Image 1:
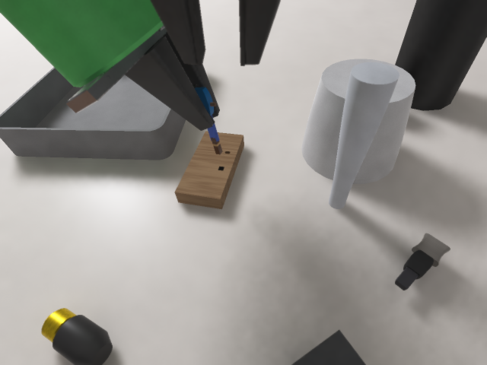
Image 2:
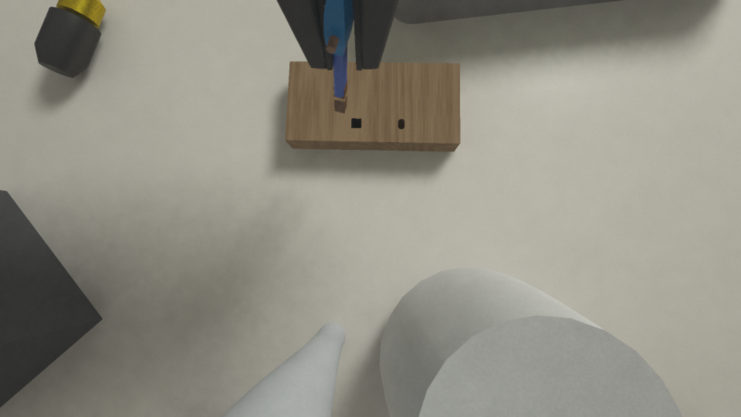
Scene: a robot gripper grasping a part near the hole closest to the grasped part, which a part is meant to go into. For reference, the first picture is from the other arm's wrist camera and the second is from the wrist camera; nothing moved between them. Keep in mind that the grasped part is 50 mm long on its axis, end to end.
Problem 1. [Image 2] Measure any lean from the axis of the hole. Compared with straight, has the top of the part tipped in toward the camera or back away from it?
It has tipped 8 degrees back away from the camera.

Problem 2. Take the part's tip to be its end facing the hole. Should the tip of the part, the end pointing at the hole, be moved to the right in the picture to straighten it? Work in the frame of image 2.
Yes

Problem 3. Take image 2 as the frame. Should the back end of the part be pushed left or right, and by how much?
Left, 8°

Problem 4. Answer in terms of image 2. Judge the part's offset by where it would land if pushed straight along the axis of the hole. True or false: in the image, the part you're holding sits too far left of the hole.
True

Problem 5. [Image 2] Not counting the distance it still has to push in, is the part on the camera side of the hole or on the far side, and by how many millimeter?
On the camera side, 1.1 mm.
